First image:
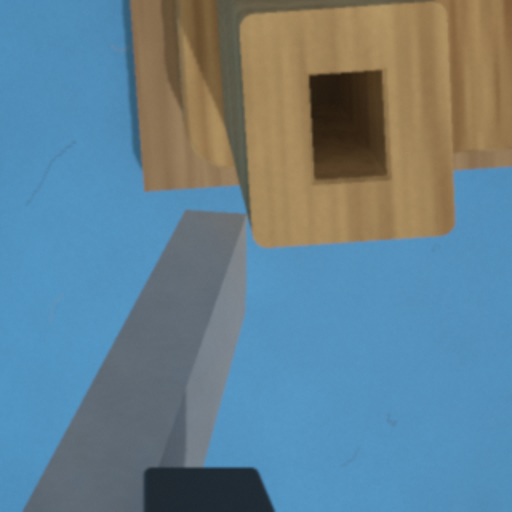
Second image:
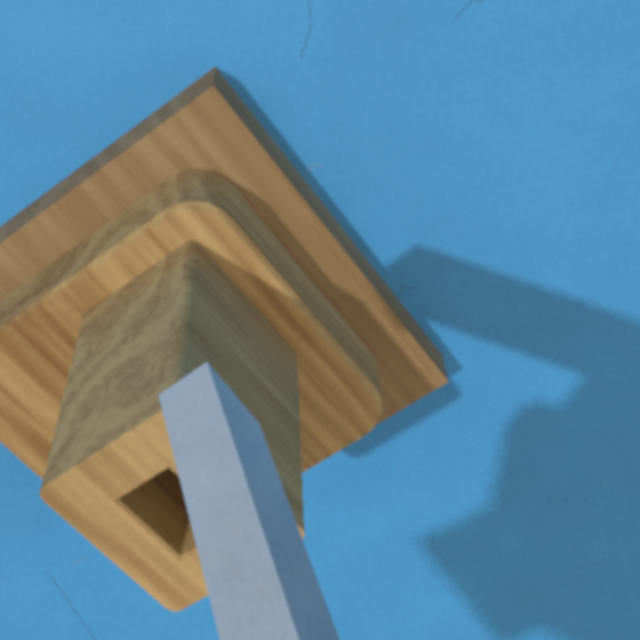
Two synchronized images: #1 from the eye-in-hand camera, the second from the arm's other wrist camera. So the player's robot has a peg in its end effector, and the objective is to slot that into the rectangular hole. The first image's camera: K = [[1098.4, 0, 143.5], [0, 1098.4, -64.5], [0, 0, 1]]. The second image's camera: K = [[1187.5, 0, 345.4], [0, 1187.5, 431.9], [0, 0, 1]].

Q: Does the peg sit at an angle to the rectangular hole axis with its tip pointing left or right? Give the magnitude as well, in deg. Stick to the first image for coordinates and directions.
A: 9° right

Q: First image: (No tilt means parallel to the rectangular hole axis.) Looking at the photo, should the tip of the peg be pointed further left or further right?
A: It should be pointed further left.

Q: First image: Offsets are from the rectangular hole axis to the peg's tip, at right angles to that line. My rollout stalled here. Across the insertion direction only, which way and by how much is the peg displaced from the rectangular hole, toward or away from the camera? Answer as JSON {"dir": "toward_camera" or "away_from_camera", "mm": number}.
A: {"dir": "away_from_camera", "mm": 7}

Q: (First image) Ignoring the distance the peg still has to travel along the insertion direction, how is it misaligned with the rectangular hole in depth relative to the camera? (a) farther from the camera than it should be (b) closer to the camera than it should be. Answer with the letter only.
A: a

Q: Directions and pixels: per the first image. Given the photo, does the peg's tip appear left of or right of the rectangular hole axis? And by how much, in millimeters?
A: 18 mm left

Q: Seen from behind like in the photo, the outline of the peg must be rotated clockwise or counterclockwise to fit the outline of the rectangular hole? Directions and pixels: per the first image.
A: counterclockwise

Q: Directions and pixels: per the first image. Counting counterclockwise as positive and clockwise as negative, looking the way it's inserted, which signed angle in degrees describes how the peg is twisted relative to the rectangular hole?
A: -4°

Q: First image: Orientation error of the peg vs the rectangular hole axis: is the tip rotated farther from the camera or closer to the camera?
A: farther

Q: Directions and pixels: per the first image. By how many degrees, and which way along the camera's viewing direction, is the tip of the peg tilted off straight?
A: 7° away from the camera
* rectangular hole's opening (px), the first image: [348, 126]
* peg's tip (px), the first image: [215, 260]
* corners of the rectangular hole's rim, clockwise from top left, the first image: [308, 75], [382, 70], [387, 176], [314, 181]
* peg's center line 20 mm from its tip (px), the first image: [184, 340]
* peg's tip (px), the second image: [209, 409]
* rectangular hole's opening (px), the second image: [174, 515]
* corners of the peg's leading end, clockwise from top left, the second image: [158, 395], [207, 361], [259, 423], [212, 455]
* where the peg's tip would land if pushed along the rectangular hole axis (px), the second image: [211, 387]
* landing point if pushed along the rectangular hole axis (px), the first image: [212, 243]
